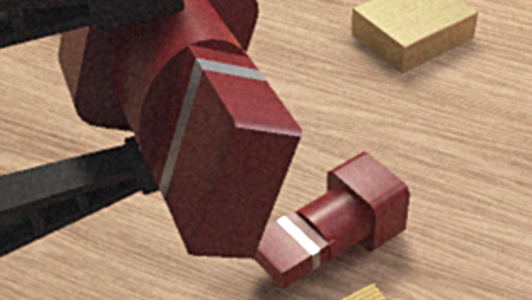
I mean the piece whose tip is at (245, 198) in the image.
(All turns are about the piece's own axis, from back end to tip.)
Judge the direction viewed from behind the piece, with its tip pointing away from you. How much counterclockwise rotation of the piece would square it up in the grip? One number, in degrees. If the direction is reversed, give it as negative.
-26
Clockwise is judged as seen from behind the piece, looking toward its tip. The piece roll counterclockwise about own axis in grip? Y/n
yes
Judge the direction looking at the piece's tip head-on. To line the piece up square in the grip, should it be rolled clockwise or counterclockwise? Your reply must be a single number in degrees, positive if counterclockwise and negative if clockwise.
26
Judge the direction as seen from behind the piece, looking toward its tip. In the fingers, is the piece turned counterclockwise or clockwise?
counterclockwise
